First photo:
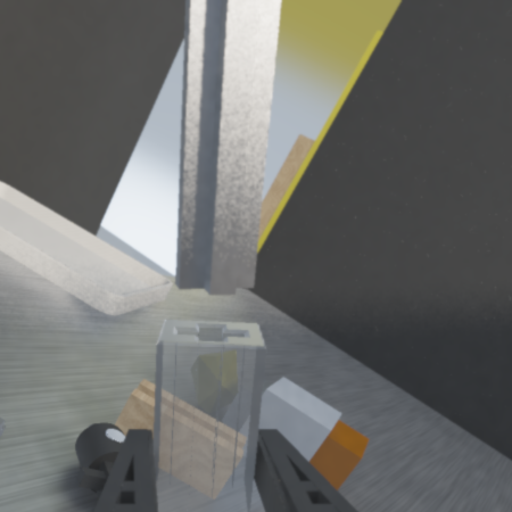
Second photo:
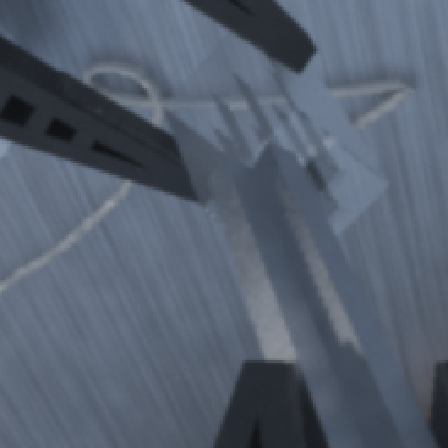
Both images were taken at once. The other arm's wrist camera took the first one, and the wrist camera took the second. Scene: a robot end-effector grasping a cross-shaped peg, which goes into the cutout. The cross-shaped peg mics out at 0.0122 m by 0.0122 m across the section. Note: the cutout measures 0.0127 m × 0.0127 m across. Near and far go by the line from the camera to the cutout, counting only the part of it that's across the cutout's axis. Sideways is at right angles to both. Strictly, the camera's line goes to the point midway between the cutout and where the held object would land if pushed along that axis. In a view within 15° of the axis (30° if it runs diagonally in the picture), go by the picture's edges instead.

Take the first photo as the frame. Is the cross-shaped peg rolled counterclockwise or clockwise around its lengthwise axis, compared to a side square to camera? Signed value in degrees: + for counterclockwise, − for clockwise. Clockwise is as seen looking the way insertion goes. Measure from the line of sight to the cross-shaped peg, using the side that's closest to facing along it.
13.8
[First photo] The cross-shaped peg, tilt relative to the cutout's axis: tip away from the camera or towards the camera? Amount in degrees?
away, 4.0 degrees
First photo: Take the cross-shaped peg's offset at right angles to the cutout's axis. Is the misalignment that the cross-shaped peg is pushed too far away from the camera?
No
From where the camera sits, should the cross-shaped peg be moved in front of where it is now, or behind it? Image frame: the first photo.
behind
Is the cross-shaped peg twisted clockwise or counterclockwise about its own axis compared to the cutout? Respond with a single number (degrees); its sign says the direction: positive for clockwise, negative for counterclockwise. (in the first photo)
-13.0
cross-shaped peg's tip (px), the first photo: (213,285)
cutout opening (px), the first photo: (211,332)
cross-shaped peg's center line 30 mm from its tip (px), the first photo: (227,76)
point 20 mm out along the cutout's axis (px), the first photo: (218,220)
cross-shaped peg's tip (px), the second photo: (257,187)
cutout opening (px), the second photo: (298,197)
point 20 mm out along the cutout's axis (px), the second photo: (337,272)
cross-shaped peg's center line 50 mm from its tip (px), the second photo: (346,410)
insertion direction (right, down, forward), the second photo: [-0.18, -0.53, 0.83]
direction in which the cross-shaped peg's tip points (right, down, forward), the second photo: [-0.13, -0.50, 0.86]
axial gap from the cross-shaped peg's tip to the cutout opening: 10.4 mm
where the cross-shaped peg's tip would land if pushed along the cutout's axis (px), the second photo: (241,151)
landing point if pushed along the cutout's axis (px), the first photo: (209,347)
